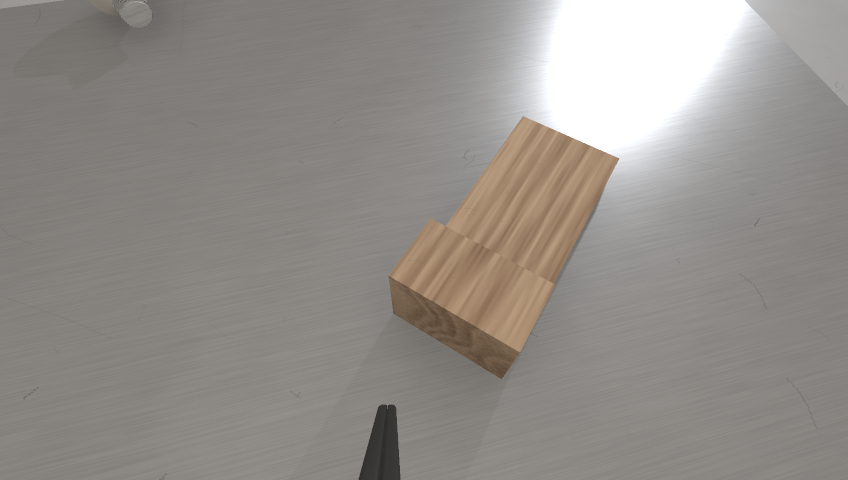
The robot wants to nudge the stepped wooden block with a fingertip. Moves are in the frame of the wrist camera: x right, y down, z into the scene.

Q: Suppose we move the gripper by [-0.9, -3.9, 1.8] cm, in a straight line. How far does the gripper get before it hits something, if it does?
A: All the way

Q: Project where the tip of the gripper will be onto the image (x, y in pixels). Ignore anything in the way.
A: [367, 288]

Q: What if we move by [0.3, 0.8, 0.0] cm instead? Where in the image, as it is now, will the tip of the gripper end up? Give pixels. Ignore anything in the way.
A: [395, 438]

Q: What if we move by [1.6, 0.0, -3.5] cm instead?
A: [440, 464]

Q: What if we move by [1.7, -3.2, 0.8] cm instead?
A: [437, 311]

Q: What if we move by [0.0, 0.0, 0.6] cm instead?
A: [389, 405]

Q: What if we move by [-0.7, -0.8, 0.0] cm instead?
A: [365, 389]
